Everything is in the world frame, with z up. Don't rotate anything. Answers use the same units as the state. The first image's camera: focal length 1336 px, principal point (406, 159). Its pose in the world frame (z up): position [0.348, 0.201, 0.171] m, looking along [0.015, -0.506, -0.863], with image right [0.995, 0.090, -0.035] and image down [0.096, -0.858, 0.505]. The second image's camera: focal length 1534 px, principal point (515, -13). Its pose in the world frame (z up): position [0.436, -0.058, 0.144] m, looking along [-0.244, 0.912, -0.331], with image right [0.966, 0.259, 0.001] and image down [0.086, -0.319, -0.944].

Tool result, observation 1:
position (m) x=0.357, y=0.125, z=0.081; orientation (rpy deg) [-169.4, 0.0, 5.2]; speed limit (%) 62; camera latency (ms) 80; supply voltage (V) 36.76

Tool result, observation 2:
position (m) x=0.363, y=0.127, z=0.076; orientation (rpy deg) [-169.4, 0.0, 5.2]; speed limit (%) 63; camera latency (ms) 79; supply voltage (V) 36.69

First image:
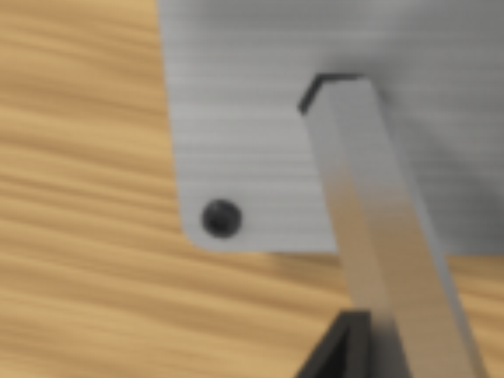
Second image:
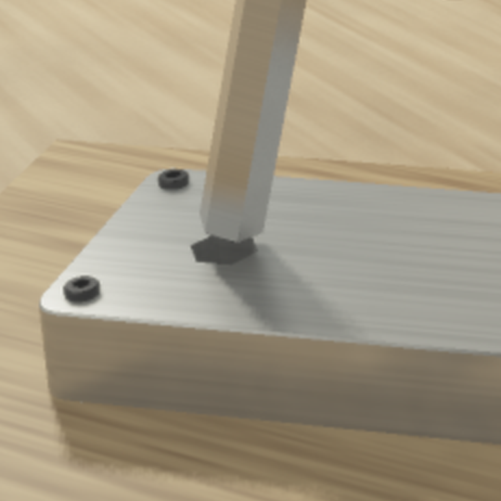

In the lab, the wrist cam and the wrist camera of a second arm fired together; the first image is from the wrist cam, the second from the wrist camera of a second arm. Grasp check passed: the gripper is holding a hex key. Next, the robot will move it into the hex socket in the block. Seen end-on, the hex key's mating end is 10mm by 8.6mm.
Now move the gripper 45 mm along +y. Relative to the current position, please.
x=0.000, y=0.045, z=0.000
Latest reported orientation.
[-169.4, 0.0, 5.2]
